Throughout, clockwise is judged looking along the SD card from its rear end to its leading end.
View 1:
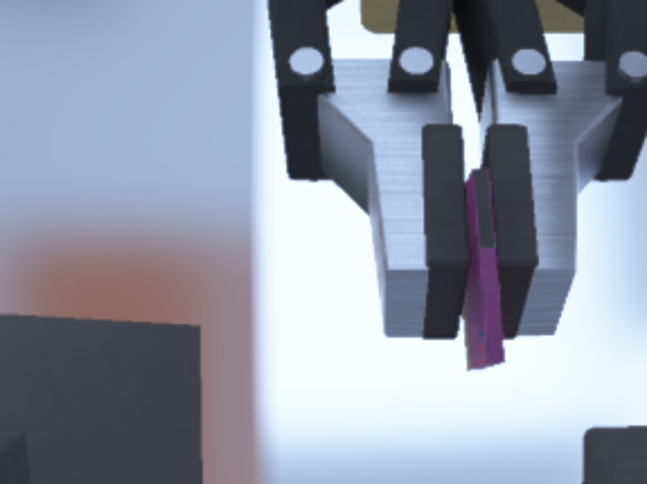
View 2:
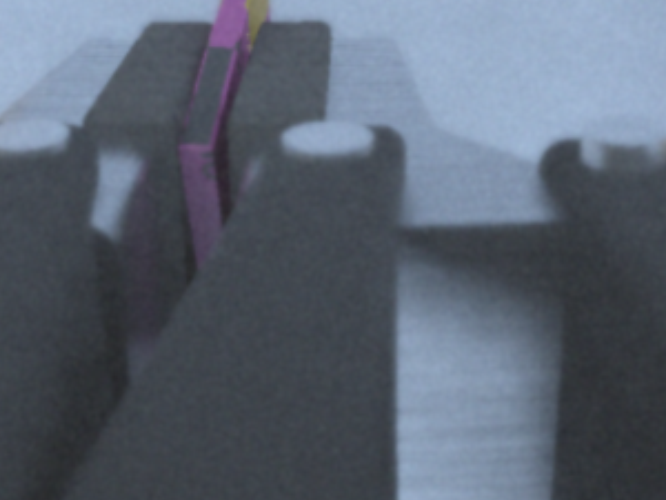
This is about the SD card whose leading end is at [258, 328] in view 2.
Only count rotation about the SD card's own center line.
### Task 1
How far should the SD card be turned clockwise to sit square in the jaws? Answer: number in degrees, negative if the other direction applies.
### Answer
-4

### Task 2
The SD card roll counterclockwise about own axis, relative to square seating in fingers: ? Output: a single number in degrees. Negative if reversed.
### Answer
-4
